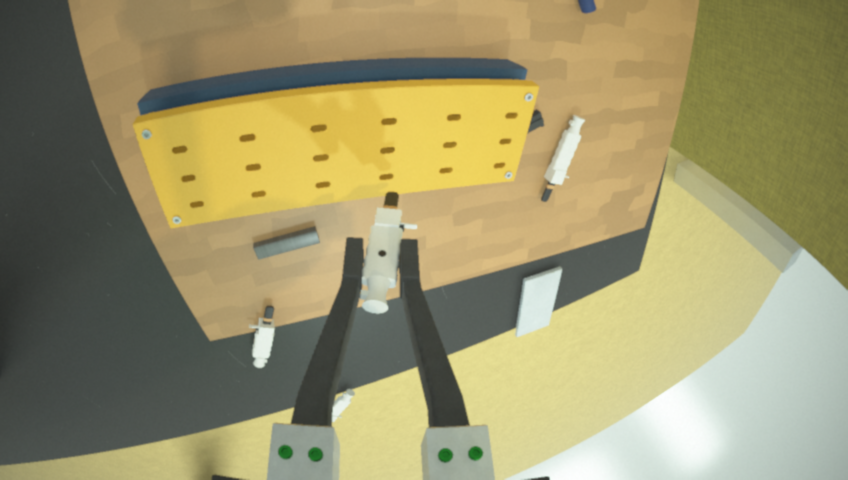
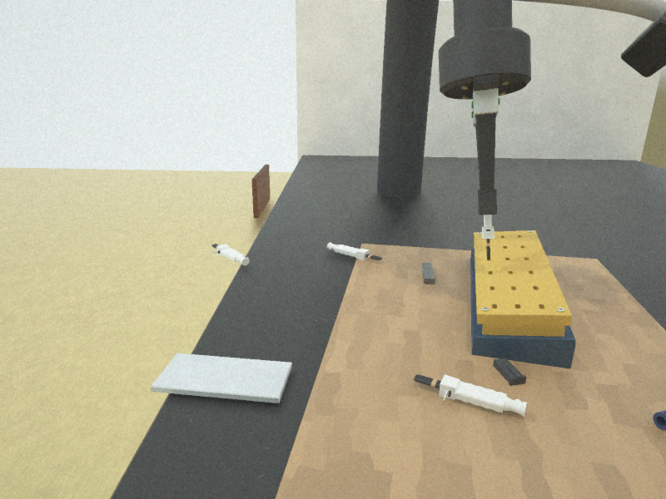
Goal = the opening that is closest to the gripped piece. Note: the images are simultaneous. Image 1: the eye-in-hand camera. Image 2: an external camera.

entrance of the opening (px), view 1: (386, 177)
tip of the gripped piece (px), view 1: (392, 193)
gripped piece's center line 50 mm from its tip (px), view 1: (379, 275)
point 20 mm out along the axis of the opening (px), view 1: (397, 202)
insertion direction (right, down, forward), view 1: [-0.30, -0.69, 0.66]
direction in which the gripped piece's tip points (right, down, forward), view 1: [0.04, -0.70, 0.72]
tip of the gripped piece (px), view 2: (488, 259)
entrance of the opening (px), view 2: (490, 272)
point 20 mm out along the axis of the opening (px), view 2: (490, 249)
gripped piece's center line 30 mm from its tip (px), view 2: (487, 222)
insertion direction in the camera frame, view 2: [0.12, 0.94, 0.31]
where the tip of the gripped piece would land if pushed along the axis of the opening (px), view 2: (488, 272)
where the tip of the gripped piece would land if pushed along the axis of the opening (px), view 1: (386, 179)
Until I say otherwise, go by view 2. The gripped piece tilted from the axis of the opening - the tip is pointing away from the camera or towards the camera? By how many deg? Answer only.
towards, 20°
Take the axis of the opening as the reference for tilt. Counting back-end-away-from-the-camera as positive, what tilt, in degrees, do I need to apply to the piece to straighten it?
-20 degrees
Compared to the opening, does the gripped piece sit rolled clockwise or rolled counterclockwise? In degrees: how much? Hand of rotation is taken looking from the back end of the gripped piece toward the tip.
0°
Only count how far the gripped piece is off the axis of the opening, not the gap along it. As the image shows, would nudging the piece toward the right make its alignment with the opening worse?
No
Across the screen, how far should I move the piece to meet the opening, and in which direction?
1 mm to the right
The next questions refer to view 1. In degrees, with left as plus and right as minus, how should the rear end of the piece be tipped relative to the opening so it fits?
-19°
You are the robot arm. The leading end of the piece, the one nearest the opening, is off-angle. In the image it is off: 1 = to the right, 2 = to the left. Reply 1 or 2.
1
